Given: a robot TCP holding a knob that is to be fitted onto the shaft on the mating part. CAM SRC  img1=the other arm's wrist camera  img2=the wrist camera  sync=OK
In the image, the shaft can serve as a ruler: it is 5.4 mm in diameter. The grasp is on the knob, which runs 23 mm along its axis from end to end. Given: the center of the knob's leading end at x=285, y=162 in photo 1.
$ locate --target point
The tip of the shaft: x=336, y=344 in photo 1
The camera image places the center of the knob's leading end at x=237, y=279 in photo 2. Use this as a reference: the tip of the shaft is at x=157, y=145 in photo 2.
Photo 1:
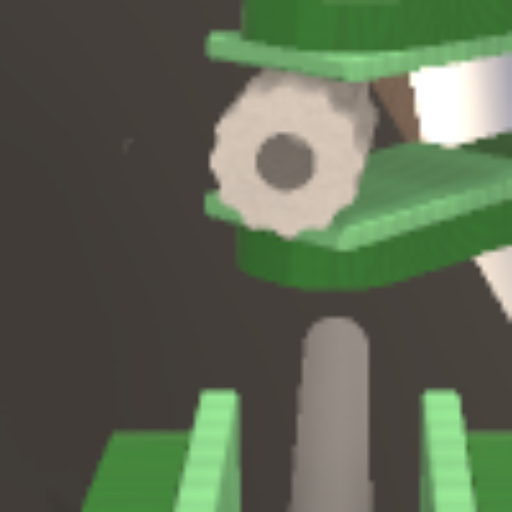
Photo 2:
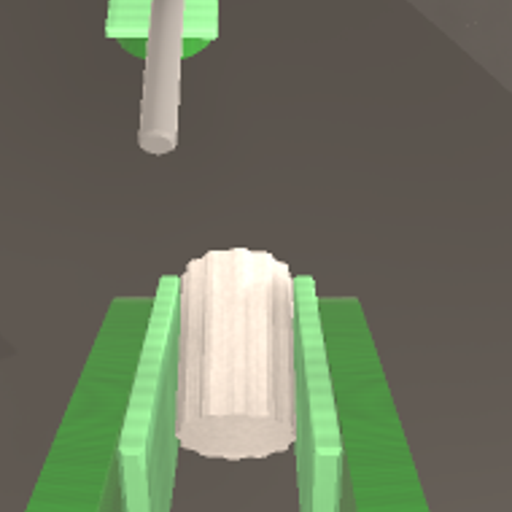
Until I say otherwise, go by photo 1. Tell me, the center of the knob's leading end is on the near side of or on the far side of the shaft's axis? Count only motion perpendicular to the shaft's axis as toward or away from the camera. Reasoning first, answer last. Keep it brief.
Photo 1: leading end at x=285, y=162, shaft at x=336, y=344
Photo 2: leading end at x=237, y=279, shaft at x=157, y=145
Let g be the gap along the axis, d the offset away from photo 1's camera, and s the offset to the right in photo 1
s ≈ -6.1 mm
In photo 1 it looks 16.9 mm out along the axis: 0.36 g - 0.93 d - 0.06 s = 16.9
In photo 2 it looks 17.0 mm out along the axis: 0.79 g + 0.12 d - 0.6 s = 17.0
Solving: g = 18.5 mm, d = -10.6 mm
Answer: near side
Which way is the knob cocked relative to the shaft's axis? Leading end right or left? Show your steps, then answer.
Leading end at x=285, y=162
20 mm back along its center line: x=307, y=119
If it were straight, that would be at x=293, y=115
The difference has a component of 13.7 px right
At about 9.4 px/mm, that's 13.7 / 9.4 = 1.5 mm
Its back end leans asin(1.5 / 20) = 4° that way, so its leading end points left
Answer: left
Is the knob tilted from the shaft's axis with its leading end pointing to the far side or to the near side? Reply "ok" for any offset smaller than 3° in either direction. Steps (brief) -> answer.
Leading end at x=285, y=162
20 mm back along its center line: x=307, y=119
If it were straight, that would be at x=293, y=115
The difference has a component of 2.1 px to the far side
At about 9.16 px/mm, that's 2.1 / 9.16 = 0.2 mm
Its back end leans asin(0.2 / 20) = 1° that way, so its leading end points to the near side
Answer: ok
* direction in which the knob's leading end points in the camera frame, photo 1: [-0.07, 0.29, -0.96]
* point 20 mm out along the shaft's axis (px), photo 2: x=149, y=269
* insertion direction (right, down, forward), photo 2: [-0.03, -0.82, 0.58]
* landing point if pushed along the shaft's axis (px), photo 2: x=236, y=167
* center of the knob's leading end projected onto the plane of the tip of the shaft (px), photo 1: x=275, y=217
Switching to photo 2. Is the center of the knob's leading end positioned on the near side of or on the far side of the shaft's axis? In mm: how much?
4.7 mm to the far side
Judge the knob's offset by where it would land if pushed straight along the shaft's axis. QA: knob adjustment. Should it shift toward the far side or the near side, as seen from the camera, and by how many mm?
Near side, 4.7 mm
